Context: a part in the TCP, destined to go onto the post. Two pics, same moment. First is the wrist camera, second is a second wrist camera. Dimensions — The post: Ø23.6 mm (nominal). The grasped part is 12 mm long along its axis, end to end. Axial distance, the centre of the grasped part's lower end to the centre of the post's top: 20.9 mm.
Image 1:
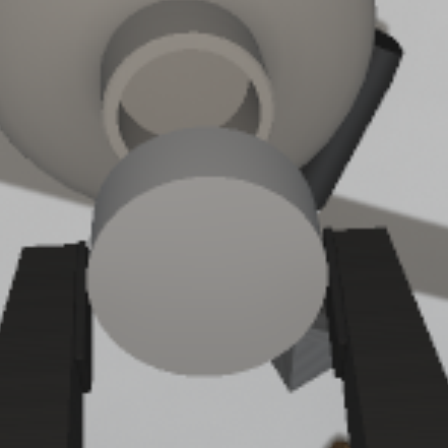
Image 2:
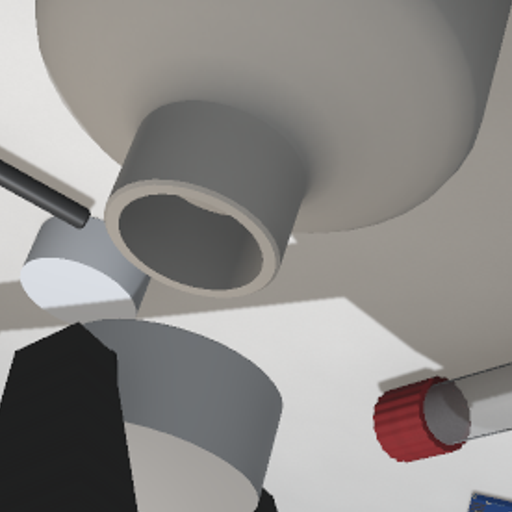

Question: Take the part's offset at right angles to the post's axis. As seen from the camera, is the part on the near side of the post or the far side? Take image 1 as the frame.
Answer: far

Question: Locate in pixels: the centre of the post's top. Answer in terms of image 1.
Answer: (189, 116)

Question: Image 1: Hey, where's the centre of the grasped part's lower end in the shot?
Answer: (205, 225)

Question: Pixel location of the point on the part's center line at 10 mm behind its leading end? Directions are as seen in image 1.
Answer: (207, 270)

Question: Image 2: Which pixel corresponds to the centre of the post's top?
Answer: (190, 244)

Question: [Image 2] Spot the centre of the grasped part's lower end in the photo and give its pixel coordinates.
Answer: (170, 379)

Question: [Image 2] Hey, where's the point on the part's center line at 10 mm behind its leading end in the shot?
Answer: (147, 455)

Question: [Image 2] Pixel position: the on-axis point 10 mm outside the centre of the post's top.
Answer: (166, 307)

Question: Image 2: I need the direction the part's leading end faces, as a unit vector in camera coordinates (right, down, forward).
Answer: [0.25, -0.88, 0.41]

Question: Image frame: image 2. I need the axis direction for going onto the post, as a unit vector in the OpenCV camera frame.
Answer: [0.28, -0.84, 0.45]

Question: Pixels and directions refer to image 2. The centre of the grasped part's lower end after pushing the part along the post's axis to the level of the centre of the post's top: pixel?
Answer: (221, 240)

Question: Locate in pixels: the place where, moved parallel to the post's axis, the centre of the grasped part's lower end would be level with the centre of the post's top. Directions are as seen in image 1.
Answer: (191, 148)

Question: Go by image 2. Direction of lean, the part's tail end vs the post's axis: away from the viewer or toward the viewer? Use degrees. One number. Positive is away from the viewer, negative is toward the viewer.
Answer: 2
